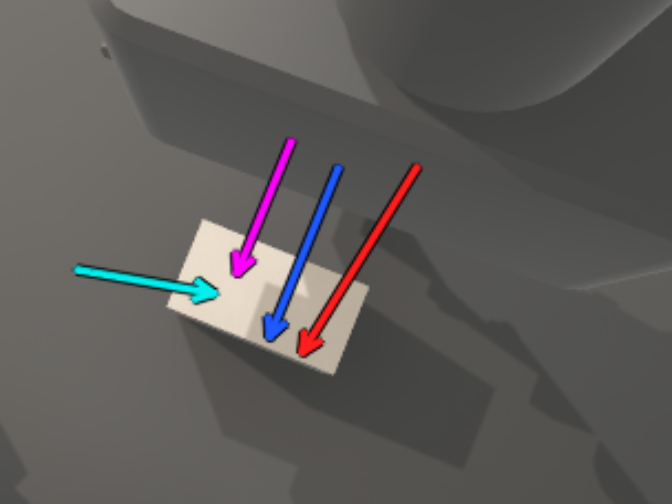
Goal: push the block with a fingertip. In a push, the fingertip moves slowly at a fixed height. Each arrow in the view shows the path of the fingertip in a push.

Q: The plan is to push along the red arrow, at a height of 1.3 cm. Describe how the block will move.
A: It slides, and turns clockwise by about 50° (seen from above).
